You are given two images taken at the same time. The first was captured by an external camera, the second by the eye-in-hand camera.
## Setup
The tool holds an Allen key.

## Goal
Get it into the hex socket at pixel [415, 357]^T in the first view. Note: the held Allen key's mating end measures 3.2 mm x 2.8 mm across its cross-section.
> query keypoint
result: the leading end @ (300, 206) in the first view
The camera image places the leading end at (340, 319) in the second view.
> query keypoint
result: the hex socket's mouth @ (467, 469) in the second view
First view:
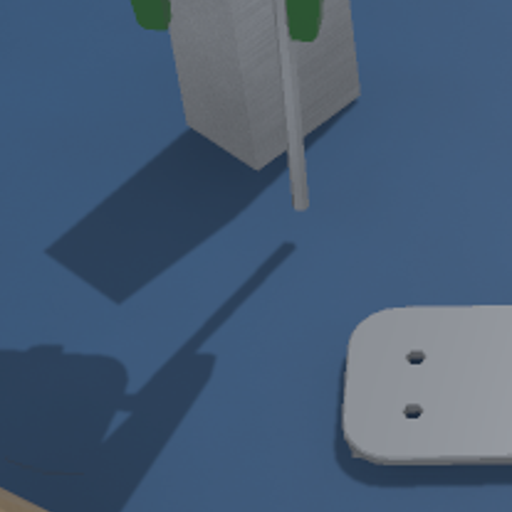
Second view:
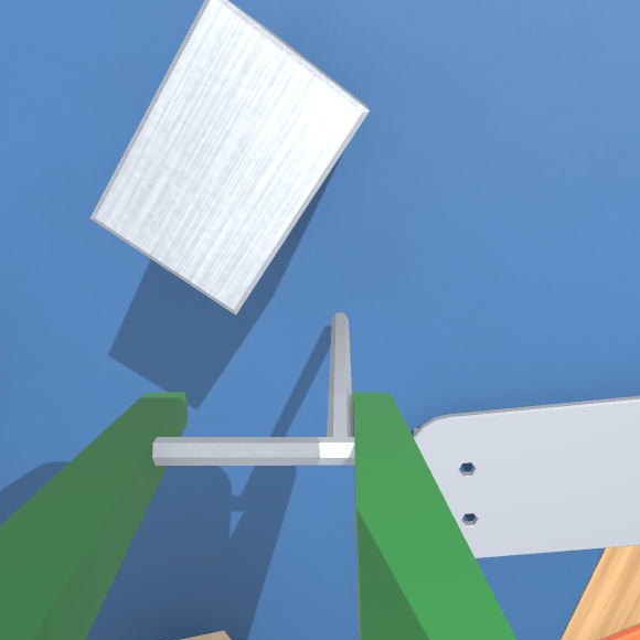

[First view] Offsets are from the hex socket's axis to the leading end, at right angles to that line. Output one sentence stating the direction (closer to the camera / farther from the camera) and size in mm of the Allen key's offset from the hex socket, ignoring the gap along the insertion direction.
The Allen key is 40 mm farther from the camera.
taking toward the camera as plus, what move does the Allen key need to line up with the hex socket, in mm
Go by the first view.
+40 mm
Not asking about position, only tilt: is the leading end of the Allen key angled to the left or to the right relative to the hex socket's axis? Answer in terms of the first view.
left
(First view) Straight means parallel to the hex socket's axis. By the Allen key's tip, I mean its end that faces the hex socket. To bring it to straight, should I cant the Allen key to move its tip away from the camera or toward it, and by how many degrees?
Tip away from the camera, 2°
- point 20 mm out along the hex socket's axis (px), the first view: (407, 282)
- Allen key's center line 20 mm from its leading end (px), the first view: (293, 128)
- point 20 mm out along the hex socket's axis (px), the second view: (481, 521)
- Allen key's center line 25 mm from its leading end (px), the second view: (340, 358)
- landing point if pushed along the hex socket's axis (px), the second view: (340, 316)
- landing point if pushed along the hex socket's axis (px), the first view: (302, 214)
